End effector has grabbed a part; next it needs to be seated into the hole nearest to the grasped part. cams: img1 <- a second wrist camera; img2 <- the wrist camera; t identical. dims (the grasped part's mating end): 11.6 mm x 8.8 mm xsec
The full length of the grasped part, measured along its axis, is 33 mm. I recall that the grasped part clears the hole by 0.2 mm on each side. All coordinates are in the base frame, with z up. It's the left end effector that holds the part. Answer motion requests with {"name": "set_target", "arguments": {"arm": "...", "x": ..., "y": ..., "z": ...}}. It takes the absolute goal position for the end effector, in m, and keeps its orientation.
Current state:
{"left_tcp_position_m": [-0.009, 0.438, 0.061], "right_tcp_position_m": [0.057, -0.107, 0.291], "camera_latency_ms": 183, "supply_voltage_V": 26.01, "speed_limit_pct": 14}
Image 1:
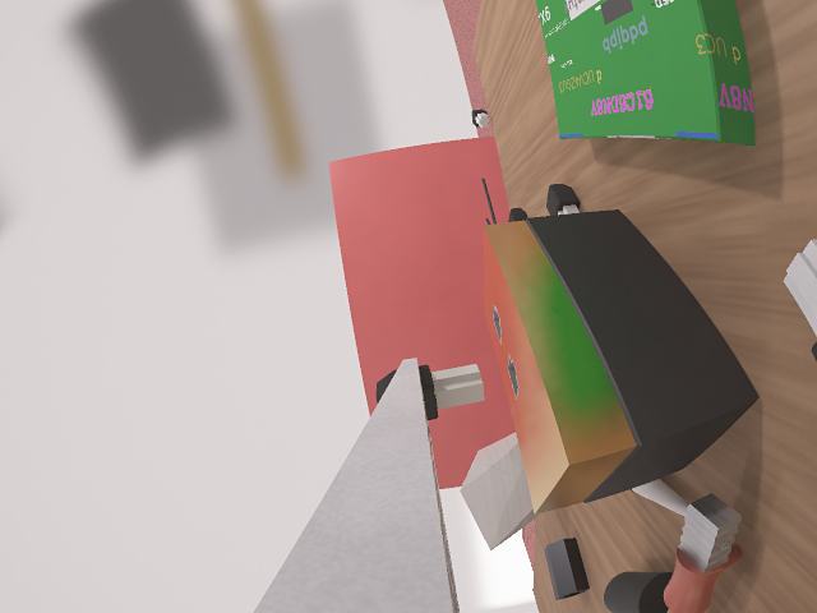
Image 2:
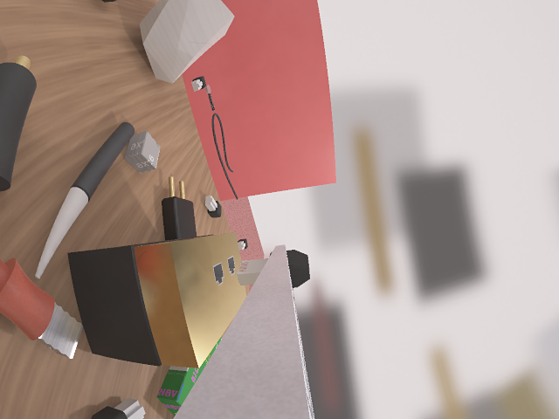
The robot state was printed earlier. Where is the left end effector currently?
[-0.009, 0.438, 0.061]

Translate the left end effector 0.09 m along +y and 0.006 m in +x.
{"name": "set_target", "arguments": {"arm": "left", "x": -0.003, "y": 0.528, "z": 0.061}}
